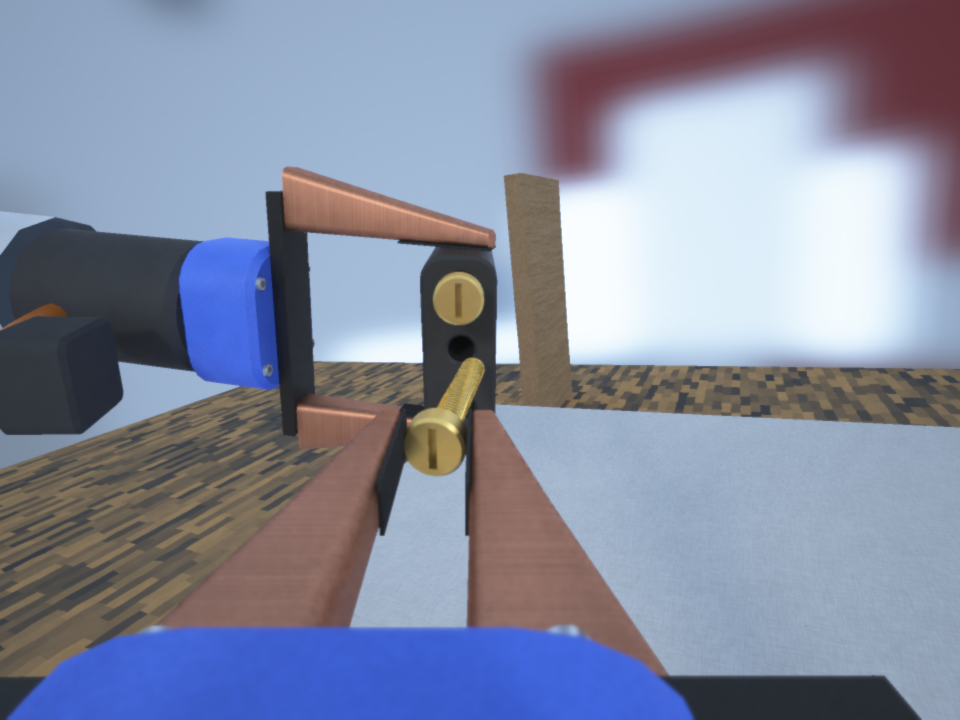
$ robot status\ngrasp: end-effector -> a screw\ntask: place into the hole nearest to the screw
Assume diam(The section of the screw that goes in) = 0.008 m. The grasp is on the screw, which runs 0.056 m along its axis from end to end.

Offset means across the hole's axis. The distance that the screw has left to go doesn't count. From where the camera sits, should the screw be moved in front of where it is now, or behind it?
in front
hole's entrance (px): (461, 349)
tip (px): (473, 368)
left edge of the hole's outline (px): (447, 349)
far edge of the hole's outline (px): (460, 362)
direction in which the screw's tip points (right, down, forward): [0.15, -0.32, 0.94]
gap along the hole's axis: 1.14 cm
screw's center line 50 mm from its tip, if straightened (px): (471, 439)
